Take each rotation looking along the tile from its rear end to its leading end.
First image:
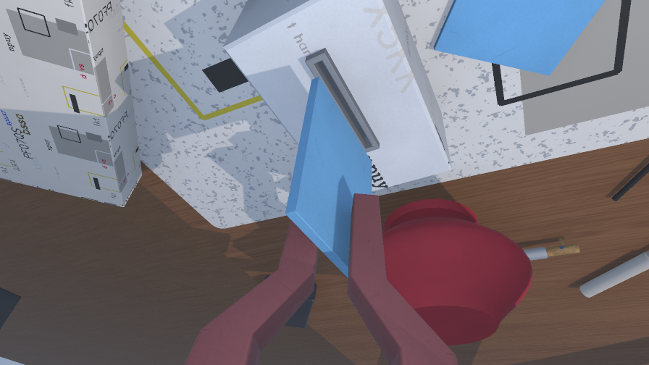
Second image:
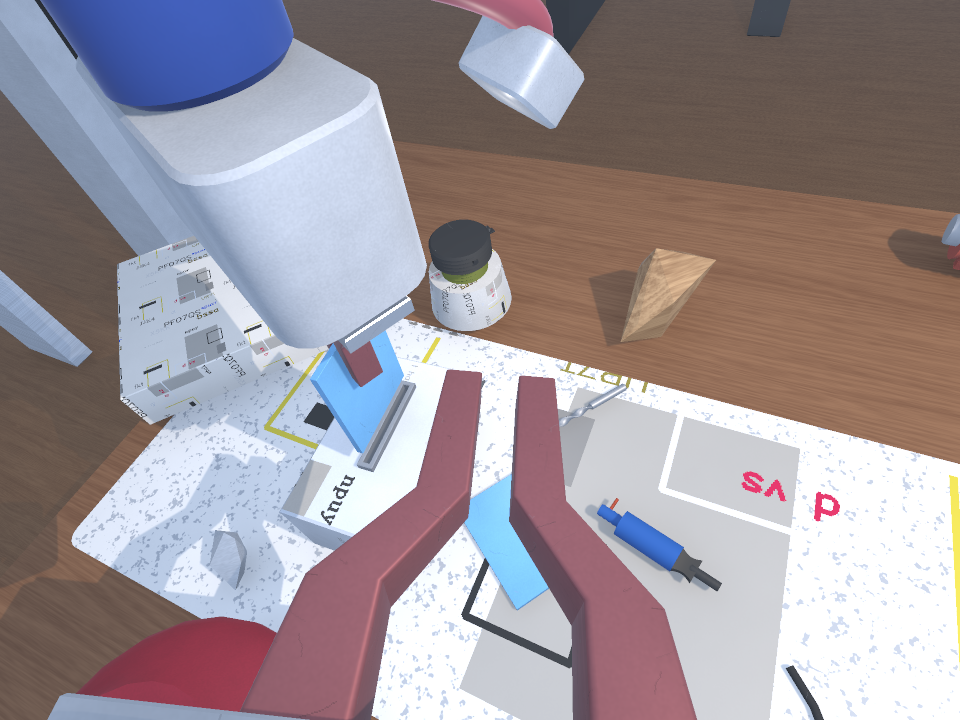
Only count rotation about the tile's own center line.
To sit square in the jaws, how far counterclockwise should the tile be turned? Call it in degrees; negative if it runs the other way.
-30

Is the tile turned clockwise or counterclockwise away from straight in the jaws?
counterclockwise
